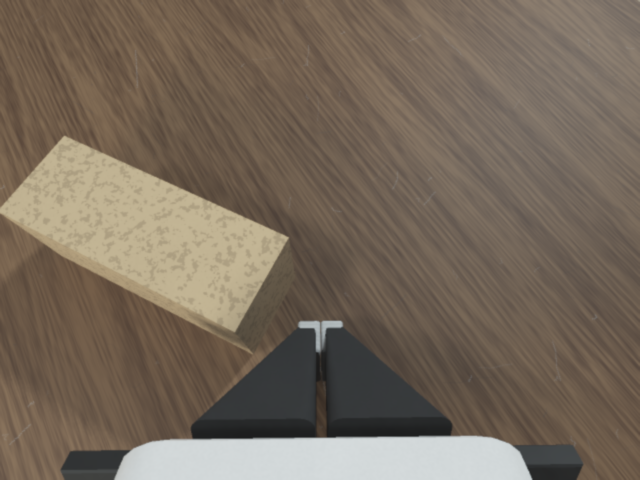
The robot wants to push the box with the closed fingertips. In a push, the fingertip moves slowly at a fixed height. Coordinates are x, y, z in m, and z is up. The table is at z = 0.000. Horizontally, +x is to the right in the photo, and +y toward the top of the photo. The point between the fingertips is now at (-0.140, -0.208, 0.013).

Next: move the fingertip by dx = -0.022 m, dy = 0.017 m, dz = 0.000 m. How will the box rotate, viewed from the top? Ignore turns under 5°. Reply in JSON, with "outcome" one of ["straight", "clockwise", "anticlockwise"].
{"outcome": "straight"}
